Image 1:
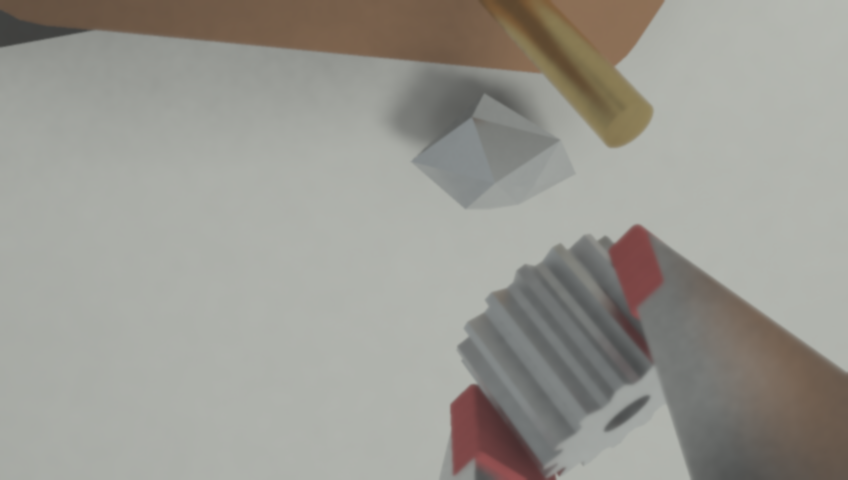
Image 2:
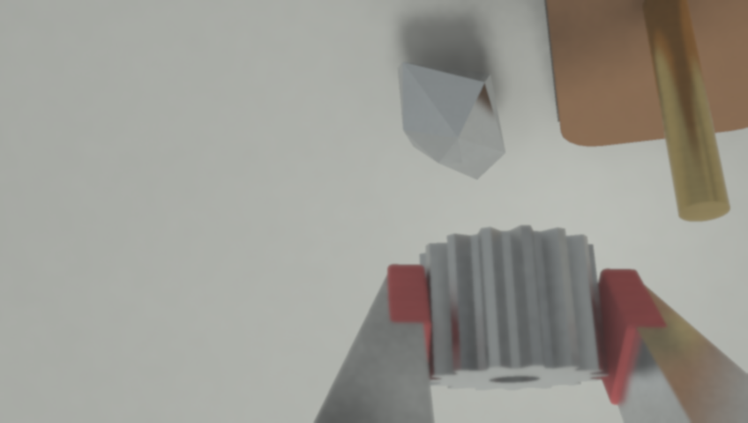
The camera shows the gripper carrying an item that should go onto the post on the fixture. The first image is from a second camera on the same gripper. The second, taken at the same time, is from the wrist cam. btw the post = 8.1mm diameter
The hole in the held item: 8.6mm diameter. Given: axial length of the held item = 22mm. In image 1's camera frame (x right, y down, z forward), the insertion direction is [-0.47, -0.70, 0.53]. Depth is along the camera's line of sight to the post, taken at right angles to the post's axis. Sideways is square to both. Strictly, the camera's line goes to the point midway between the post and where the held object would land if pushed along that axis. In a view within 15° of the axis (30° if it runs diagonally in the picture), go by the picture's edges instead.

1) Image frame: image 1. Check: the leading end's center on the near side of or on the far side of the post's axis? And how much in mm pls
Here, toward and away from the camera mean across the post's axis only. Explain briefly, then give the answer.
Image 1: leading end at [536, 302], post at [628, 125]
Image 2: leading end at [504, 252], post at [704, 211]
Let g be the gap along the axis, d the offset away from image 1's camera, and s the offset to the right in image 1
s ≈ -26.5 mm
In image 1 it looks 11.2 mm out along the axis: 0.87 g + 0.49 d + 0.06 s = 11.2
In image 2 it looks -33.5 mm across the axis (right is positive): -0.68 d + 0.73 s = -33.5
Solving: g = 3.0 mm, d = 20.8 mm
Answer: far side, 20.8 mm

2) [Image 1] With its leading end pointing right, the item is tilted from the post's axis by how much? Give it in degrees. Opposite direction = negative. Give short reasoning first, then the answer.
Leading end at [536, 302]
20 mm back along its center line: [617, 401]
If it were straight, that would be at [609, 404]
The difference has a component of 6.8 px right
At about 6.77 px/mm, that's 6.8 / 6.77 = 1.0 mm
Its tail end leans asin(1.0 / 20) = 3° that way, so its leading end points left
Answer: -3

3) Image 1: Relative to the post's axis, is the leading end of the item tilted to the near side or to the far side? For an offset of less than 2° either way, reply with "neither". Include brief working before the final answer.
If it were straight, the item would be seen about 66° from end-on
It's seen about 70° from end-on
Its tail end leans 70 - 66 = 4° to the far side, so its leading end points to the near side
Answer: near side
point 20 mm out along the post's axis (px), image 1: [724, 228]
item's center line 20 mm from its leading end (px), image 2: [513, 366]
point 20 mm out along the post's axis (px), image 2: [726, 329]
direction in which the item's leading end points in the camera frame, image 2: [-0.01, -0.94, 0.35]
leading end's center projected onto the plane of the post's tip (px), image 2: [503, 237]
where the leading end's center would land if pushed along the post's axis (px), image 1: [526, 287]

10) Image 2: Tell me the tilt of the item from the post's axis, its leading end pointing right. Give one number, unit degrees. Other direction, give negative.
0
